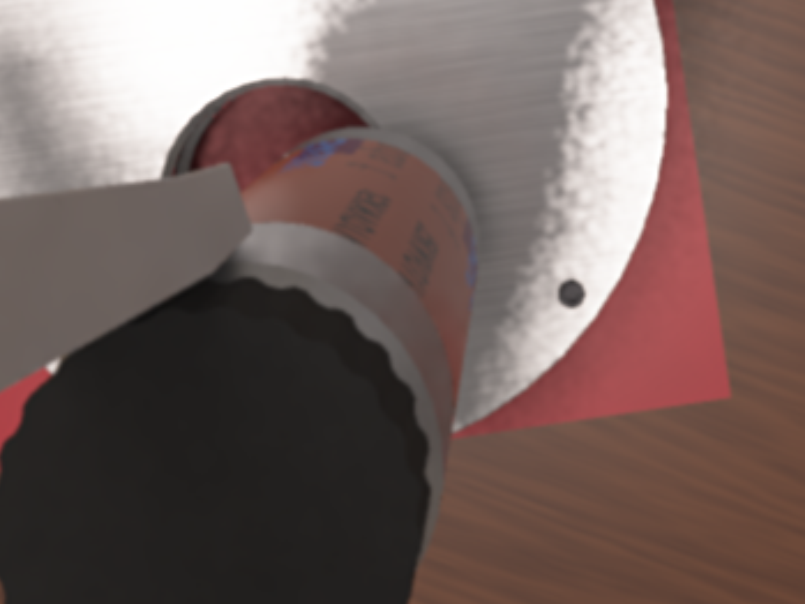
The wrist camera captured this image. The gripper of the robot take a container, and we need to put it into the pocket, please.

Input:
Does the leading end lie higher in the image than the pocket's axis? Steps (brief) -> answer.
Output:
Leading end at (362, 244), pocket at (280, 199)
Gap along the axis ≈ 16.0 mm
Pushed straight in, it lands at (371, 228)
Its miss has a component of 30.0 px down in the image
Scale that way ≈ 4.39 px/mm
Offset = 30.0 / 4.39 = 6.8 mm
Answer: No
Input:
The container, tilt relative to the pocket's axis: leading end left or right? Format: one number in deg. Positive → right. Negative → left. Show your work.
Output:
Leading end at (362, 244)
50 mm back along its center line: (321, 317)
If it were straight, that would be at (326, 308)
The difference has a component of 5.2 px left
At about 5.77 px/mm, that's 5.2 / 5.77 = 0.9 mm
Its tail end leans asin(0.9 / 50) = 1° that way, so its leading end points right
Answer: 1
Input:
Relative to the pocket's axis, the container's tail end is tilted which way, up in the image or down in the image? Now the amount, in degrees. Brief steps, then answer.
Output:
Leading end at (362, 244)
50 mm back along its center line: (321, 317)
If it were straight, that would be at (326, 308)
The difference has a component of 9.1 px down in the image
At about 5.84 px/mm, that's 9.1 / 5.84 = 1.6 mm
Its tail end leans asin(1.6 / 50) = 2° that way, so its leading end points up in the image
Answer: 2° down
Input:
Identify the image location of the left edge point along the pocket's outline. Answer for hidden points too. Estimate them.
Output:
(166, 199)
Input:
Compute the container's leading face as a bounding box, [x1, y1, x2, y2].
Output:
[254, 135, 471, 353]
